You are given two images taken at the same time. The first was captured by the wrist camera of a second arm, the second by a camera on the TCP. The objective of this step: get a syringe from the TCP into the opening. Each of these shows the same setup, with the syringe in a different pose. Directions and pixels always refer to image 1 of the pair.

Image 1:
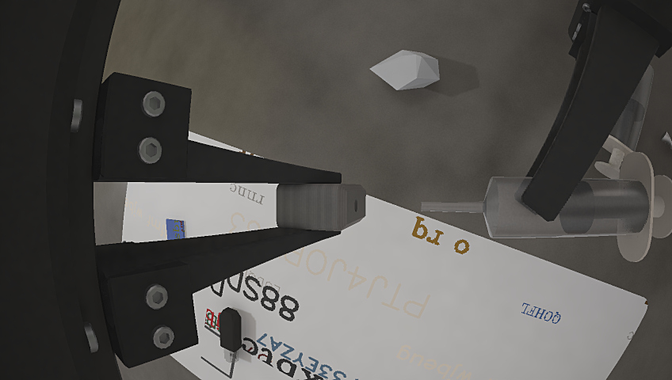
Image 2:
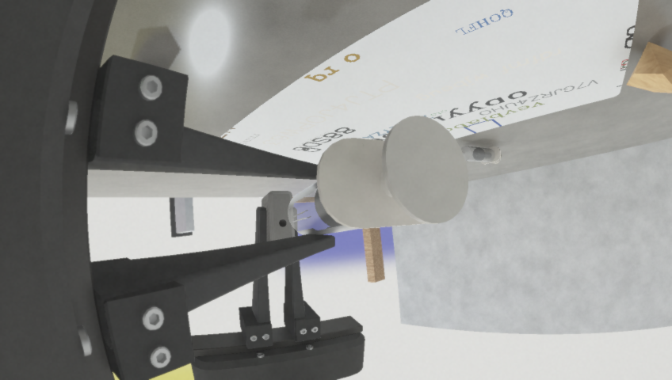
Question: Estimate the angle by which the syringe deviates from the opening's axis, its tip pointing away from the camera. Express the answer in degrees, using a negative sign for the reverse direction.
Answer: 0.0

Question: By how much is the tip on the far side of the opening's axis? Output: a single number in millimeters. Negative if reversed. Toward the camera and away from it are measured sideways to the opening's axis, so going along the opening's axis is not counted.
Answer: 0.0

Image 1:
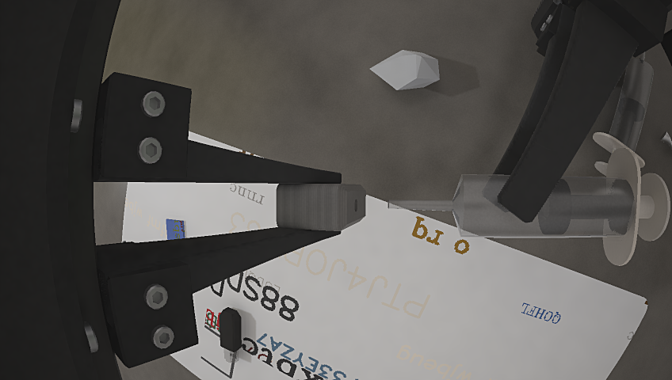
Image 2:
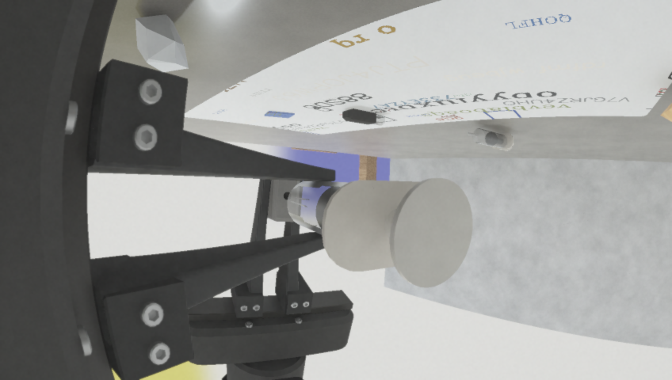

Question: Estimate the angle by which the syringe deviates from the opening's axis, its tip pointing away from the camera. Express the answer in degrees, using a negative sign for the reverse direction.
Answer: 2.1

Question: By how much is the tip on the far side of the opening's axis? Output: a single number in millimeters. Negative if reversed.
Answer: -1.6

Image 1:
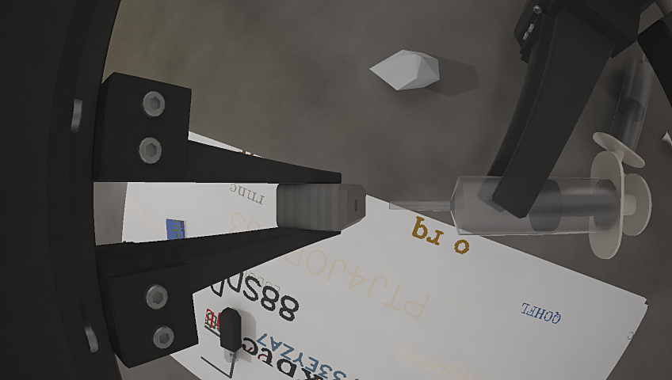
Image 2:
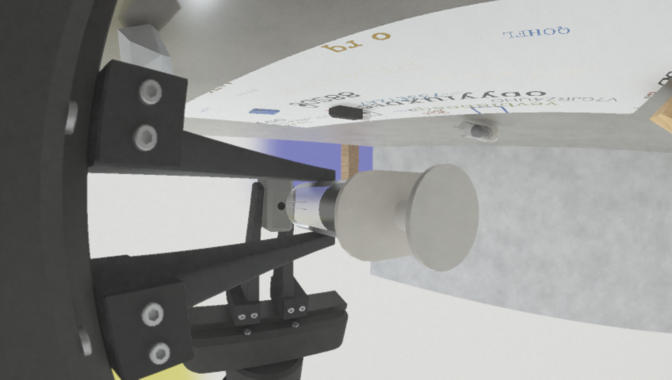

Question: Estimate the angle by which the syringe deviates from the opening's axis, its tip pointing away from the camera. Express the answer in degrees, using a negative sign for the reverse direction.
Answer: -2.7

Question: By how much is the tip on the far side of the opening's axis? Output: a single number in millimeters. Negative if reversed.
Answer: 2.1

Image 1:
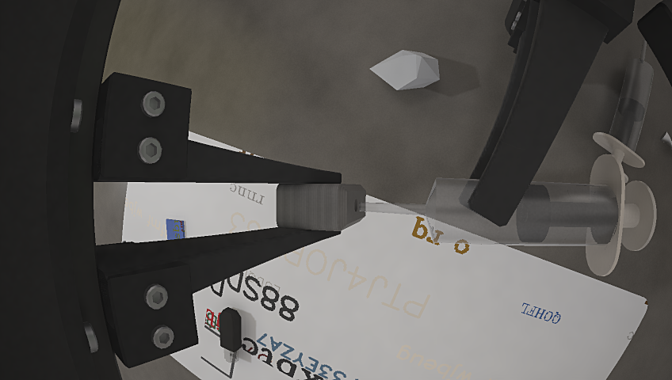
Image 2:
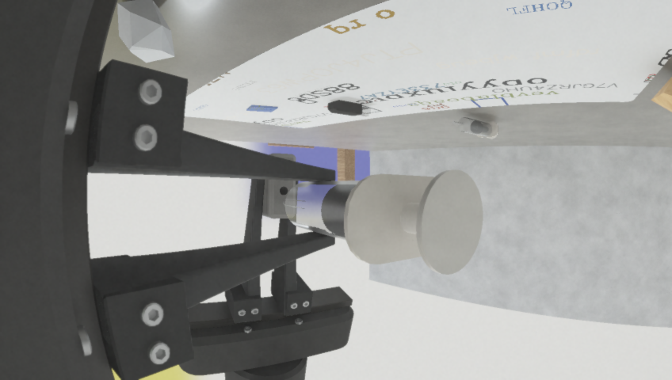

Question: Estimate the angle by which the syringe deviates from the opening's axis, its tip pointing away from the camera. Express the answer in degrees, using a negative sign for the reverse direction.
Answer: 0.3

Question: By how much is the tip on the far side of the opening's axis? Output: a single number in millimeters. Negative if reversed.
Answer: -5.8

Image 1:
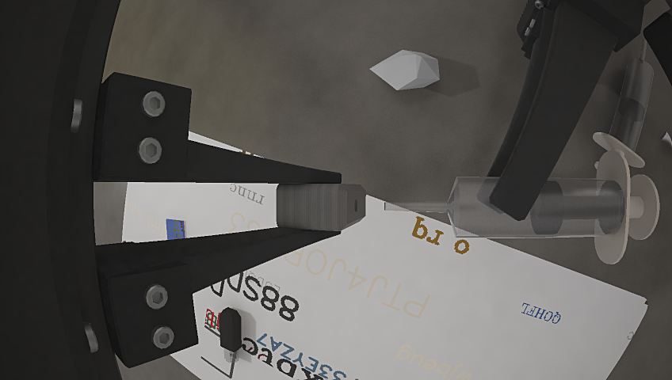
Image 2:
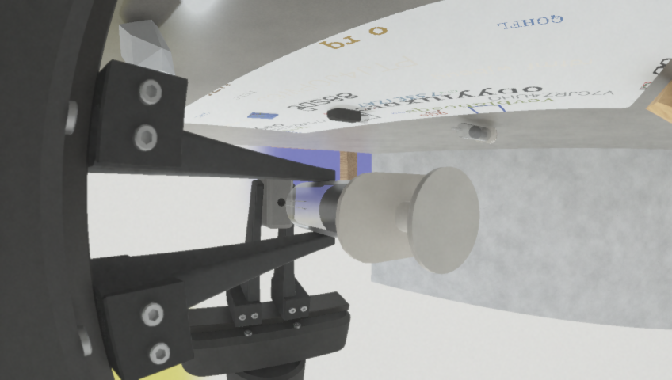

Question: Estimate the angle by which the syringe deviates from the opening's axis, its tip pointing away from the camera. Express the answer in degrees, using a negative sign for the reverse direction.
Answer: 0.0

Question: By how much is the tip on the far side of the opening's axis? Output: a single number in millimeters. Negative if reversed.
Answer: 0.0
